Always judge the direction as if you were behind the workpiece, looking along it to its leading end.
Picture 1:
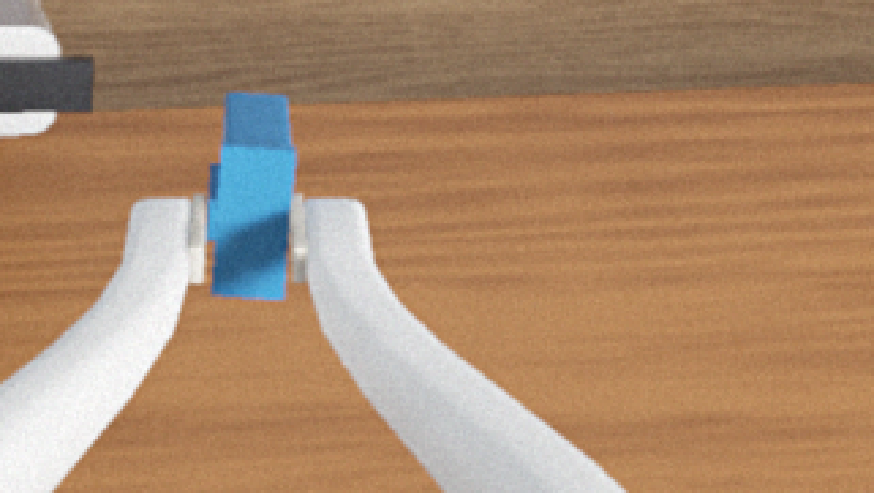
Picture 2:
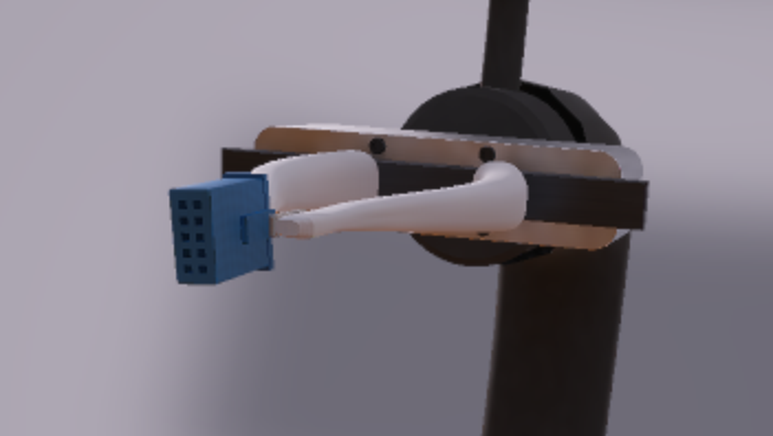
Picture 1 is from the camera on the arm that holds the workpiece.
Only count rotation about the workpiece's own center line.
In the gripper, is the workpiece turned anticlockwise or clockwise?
Clockwise
